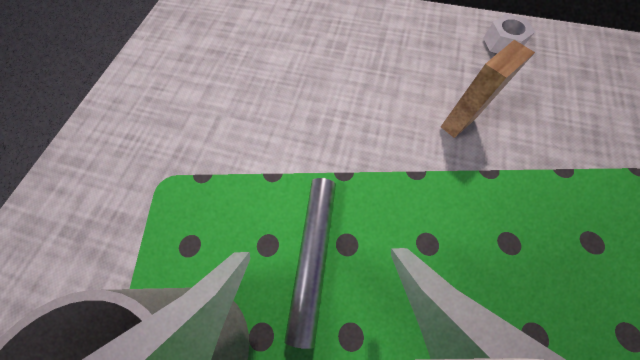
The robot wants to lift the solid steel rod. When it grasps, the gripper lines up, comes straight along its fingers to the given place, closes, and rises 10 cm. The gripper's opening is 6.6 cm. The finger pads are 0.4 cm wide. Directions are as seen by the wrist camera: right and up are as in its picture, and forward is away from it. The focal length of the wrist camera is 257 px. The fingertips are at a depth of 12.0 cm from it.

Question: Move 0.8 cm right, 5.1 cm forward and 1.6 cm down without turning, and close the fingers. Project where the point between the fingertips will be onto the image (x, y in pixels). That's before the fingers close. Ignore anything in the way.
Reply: (332, 256)

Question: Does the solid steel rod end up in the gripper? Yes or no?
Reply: Yes

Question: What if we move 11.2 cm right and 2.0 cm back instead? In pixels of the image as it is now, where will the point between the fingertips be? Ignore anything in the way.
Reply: (607, 267)

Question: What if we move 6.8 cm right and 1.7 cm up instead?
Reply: (465, 216)

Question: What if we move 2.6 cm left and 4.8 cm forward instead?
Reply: (280, 232)

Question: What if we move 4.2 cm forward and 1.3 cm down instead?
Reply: (320, 254)
